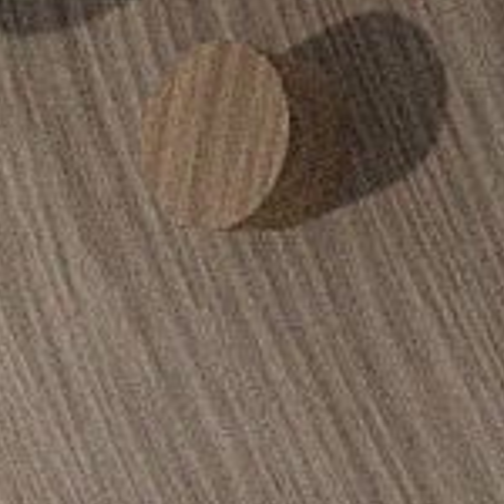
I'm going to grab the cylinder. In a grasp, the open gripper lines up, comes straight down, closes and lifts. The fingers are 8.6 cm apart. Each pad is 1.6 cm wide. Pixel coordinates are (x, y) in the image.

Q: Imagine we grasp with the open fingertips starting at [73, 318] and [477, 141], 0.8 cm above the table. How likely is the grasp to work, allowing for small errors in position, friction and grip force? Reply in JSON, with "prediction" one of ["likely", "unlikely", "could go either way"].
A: {"prediction": "could go either way"}
